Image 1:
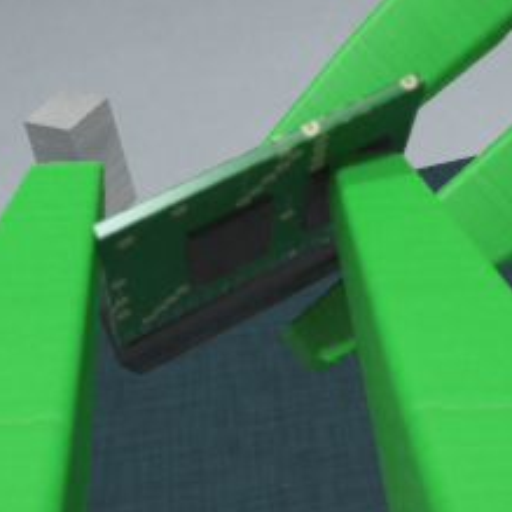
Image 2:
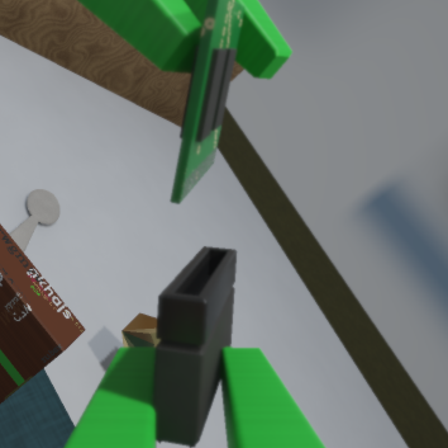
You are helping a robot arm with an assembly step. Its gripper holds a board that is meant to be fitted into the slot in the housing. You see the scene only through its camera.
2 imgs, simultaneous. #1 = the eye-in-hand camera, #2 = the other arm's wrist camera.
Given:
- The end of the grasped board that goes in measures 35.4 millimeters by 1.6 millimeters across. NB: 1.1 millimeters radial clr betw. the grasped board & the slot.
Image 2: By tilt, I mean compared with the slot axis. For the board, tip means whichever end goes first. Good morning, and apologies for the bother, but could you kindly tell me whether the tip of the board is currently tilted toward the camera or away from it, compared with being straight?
Away

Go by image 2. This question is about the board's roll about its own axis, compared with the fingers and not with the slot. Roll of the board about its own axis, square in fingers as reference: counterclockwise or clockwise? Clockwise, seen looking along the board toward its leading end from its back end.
Counterclockwise

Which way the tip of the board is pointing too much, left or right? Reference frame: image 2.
It points too much to the left.

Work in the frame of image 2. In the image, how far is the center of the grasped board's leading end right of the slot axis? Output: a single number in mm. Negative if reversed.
-2.7

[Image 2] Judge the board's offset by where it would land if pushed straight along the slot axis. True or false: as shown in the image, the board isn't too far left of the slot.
False

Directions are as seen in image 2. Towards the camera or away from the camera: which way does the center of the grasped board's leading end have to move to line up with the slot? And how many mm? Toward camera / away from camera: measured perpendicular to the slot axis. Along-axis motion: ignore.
1.3 mm towards

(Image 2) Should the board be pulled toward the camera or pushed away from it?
pulled
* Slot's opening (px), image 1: (251, 263)
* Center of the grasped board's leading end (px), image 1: (253, 271)
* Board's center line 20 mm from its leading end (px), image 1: (260, 205)
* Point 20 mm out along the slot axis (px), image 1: (248, 239)
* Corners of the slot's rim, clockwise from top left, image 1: (116, 317), (368, 184), (383, 211), (128, 346)
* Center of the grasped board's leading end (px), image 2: (195, 180)
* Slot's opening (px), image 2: (204, 267)
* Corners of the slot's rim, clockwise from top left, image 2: (209, 248), (227, 250), (196, 295), (172, 292)
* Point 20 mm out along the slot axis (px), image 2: (210, 161)
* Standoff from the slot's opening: 16.2 mm
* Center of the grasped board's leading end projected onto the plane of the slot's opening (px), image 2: (190, 265)
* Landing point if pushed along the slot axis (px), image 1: (255, 287)

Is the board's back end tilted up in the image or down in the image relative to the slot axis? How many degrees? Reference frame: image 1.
12 deg up

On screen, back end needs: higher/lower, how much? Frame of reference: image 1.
Lower, 12°
